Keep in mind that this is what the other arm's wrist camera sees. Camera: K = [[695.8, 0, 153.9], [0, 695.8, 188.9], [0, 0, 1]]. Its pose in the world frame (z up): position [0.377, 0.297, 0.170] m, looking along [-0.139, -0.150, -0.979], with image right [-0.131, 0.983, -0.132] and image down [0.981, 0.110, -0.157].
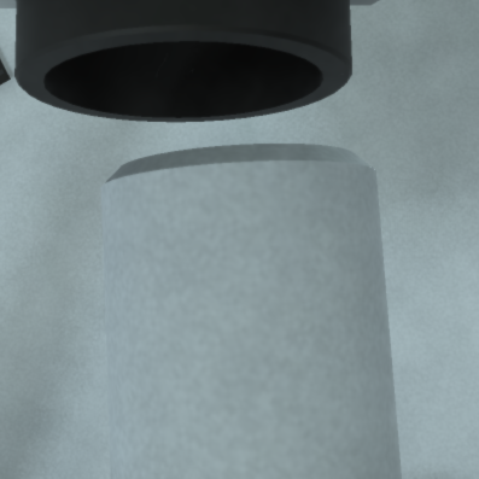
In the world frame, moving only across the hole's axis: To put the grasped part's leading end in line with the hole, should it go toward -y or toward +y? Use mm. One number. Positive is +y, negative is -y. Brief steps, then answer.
Move to the right ≈ -5.9 mm, along [-0.13, 0.99, -0.05]
Move further from the camera ≈ -0.4 mm, along [-0.03, -0.06, -1.00]
y: -5.9 × 0.99 + -0.4 × -0.06 = -5.8 mm
Answer: -5.8

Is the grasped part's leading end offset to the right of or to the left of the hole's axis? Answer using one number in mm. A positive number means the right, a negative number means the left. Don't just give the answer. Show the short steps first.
Tip at (234, 166), hole at (182, 87)
Gap along the axis ≈ 9.2 mm
Pushed straight in, it lands at (233, 86)
Its miss has a component of 51.3 px to the right
Scale that way ≈ 8.71 px/mm
Offset = 51.3 / 8.71 = 5.9 mm
Answer: 5.9

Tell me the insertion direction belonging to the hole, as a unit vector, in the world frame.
[-0.99, -0.13, 0.04]

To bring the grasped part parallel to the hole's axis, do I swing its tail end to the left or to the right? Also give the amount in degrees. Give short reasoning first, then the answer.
Tip at (234, 166)
30 mm back along its center line: (250, 439)
If it were straight, that would be at (239, 439)
The difference has a component of 11.0 px to the right
At about 9.31 px/mm, that's 11.0 / 9.31 = 1.2 mm
Its tail end leans asin(1.2 / 30) = 2° that way, so its tip points to the left
Answer: left, 2°

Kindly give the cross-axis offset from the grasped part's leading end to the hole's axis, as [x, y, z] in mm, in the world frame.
[0.8, -5.8, 0.8]

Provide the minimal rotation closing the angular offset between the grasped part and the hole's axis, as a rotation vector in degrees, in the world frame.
[0, 0, -2]

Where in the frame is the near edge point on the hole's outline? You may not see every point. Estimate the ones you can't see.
(175, 41)

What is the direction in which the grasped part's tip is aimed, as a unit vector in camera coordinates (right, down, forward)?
[-0.04, -0.99, 0.12]

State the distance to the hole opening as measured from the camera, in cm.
8.1 cm

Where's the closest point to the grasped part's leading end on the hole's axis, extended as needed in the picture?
(182, 166)

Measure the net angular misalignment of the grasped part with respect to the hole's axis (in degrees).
2°
